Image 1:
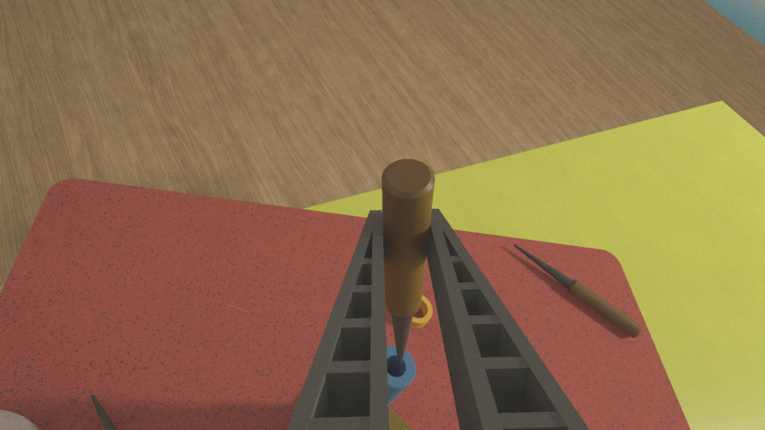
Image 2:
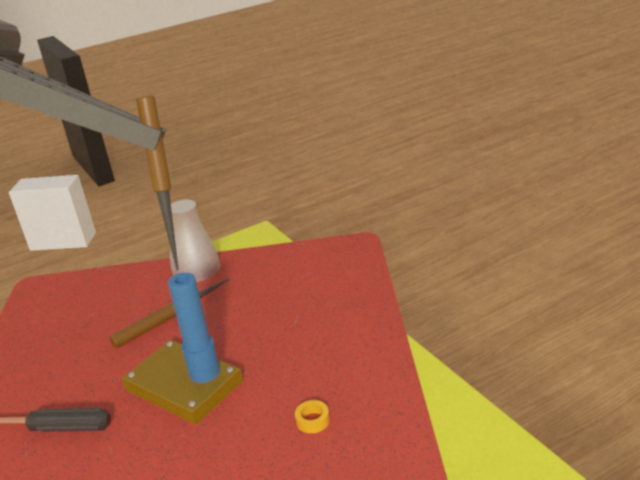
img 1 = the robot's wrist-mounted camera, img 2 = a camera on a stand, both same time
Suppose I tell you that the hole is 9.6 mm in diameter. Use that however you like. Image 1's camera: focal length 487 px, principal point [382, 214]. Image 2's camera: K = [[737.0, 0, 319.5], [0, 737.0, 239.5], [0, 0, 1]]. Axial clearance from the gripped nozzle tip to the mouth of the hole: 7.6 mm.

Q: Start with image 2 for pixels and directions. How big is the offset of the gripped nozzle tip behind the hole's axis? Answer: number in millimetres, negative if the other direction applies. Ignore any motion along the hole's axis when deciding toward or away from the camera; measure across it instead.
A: 0.9

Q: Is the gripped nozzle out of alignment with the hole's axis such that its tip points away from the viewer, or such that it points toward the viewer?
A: toward

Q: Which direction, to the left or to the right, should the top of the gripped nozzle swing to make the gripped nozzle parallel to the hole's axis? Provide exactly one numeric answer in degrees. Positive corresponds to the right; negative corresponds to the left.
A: -3

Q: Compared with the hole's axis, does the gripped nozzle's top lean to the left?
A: no

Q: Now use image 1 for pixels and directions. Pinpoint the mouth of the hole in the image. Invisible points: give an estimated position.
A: [395, 366]

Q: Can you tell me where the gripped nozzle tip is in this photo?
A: [400, 361]

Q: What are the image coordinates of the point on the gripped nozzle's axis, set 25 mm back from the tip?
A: [401, 337]

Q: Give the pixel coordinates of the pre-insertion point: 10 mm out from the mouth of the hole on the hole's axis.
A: [403, 357]

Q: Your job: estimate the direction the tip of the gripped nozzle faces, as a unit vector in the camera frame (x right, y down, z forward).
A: [0.01, 0.60, 0.80]

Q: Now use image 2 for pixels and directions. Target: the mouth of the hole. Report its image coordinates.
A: [181, 279]

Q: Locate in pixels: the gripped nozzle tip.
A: [177, 270]

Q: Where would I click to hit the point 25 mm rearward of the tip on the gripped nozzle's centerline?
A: [170, 234]

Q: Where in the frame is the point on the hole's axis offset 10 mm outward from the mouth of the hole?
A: [178, 267]

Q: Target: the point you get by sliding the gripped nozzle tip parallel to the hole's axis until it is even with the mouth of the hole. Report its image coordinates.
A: [179, 279]

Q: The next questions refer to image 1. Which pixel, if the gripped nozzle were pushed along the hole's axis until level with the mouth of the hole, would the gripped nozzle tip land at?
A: [394, 368]
